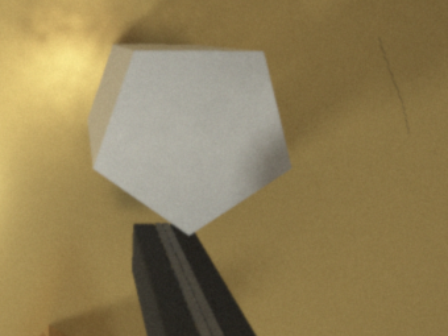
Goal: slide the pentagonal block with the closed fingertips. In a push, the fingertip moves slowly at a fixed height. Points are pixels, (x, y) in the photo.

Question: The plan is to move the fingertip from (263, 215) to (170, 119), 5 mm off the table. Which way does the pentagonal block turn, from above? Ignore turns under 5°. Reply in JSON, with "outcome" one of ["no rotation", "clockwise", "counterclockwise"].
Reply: {"outcome": "no rotation"}
